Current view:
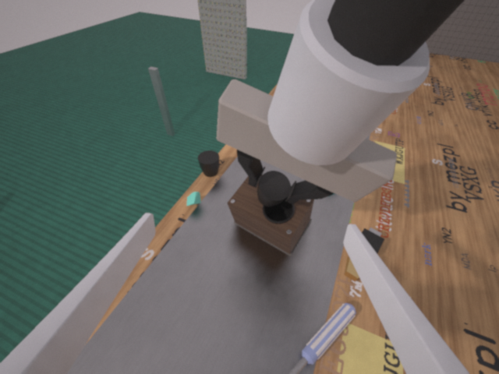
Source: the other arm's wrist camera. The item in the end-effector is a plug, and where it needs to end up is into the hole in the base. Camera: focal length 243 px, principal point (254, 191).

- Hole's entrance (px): (278, 208)
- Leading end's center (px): (267, 196)
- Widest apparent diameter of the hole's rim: 29 px
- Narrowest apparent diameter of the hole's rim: 25 px
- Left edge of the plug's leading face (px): (257, 196)
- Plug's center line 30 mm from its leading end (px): (274, 186)
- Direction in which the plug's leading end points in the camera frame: [-0.18, 0.38, 0.91]
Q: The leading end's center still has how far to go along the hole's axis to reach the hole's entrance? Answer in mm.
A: Unclear from this far: roughly 0 to 15 mm. A closer look would settle it.
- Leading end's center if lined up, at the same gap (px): (278, 205)
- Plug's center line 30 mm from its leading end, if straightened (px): (266, 183)
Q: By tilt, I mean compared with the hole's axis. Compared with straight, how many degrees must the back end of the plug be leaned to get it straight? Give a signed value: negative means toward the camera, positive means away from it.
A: +10°
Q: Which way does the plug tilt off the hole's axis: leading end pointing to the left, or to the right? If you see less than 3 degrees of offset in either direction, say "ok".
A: Left
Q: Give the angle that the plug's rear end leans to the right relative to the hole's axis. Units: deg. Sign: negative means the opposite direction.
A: 16
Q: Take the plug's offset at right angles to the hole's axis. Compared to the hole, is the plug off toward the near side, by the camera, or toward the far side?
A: Toward the far side, 13.0 mm.
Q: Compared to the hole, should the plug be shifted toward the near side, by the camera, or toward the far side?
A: Toward the near side, 13.0 mm.
